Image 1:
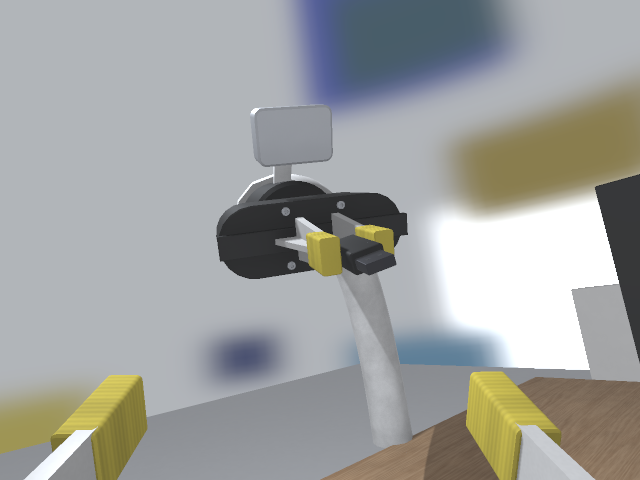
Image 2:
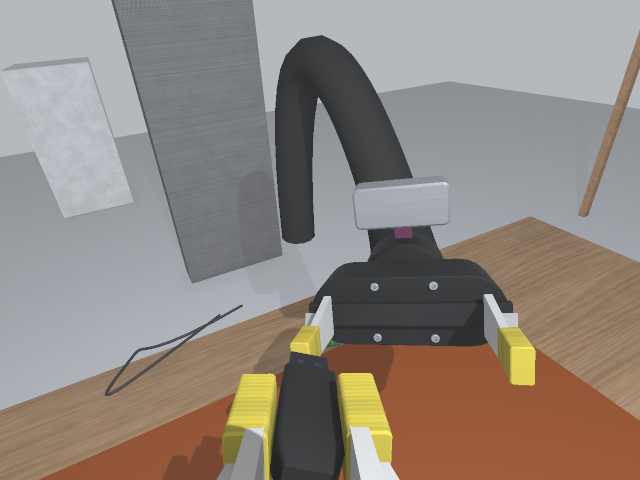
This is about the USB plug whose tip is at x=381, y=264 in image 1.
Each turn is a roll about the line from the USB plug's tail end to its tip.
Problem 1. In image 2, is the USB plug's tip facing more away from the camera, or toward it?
away
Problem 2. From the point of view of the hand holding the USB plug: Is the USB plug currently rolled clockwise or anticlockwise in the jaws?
clockwise
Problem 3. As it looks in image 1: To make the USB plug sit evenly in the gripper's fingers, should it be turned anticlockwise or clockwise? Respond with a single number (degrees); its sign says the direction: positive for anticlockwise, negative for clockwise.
-12
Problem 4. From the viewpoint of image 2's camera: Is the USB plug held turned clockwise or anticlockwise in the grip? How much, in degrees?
clockwise, 12°
